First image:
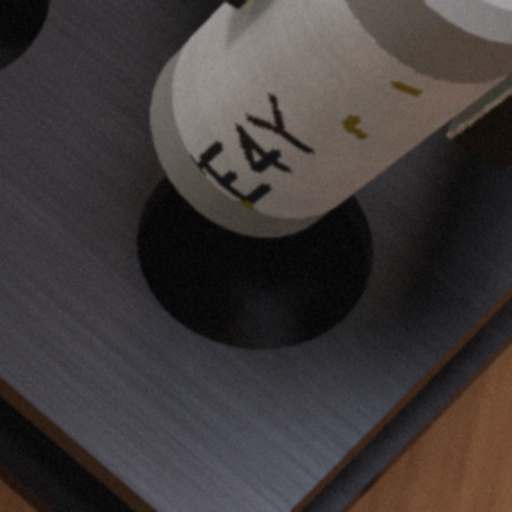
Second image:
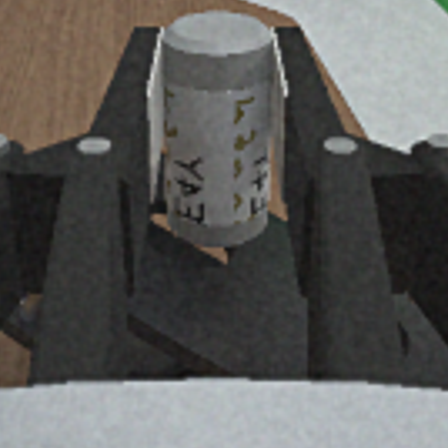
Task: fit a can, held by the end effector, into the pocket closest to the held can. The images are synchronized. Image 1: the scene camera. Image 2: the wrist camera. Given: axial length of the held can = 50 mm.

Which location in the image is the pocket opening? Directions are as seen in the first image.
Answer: (254, 244)

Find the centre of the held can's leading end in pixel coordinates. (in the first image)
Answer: (241, 142)

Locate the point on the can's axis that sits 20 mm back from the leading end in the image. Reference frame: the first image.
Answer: (333, 60)

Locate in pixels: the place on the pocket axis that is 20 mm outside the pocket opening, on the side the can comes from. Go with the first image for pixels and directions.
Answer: (277, 143)

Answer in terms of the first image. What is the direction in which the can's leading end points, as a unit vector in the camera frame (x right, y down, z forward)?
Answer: [-0.36, 0.25, 0.90]

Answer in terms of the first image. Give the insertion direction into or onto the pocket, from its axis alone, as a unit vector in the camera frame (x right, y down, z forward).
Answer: [-0.01, 0.40, 0.92]

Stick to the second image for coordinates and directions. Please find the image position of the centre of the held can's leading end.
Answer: (217, 224)

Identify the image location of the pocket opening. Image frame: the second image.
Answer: (185, 233)

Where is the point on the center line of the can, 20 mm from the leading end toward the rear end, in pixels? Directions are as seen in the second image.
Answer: (217, 151)

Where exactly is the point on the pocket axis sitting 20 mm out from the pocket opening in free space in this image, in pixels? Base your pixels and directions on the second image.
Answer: (216, 168)

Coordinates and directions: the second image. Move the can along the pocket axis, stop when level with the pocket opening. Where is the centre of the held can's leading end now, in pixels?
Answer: (203, 253)

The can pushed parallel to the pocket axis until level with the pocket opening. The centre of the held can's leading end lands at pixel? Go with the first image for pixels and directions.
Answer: (232, 186)

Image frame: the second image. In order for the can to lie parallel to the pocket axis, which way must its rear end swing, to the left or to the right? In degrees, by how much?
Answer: 21.1 degrees right

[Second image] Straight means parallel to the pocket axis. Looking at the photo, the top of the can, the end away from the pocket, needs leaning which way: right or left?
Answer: right

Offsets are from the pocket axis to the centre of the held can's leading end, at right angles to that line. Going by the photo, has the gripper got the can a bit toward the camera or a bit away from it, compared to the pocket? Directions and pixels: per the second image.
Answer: A bit toward the camera, 5 mm.

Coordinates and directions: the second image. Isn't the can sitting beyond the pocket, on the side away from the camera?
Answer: No

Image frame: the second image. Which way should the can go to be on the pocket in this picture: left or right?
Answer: left

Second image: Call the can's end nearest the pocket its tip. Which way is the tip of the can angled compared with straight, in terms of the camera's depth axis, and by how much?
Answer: Away from the camera, 5.4°

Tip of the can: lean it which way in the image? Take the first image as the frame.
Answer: Right

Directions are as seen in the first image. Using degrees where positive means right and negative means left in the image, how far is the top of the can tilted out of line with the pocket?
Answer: 21.6°

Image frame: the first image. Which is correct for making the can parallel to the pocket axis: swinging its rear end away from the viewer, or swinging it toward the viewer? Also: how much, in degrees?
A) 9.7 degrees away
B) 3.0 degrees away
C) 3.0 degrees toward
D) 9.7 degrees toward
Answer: B

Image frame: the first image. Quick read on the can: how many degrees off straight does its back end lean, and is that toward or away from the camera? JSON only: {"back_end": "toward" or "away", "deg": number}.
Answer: {"back_end": "toward", "deg": 3.0}
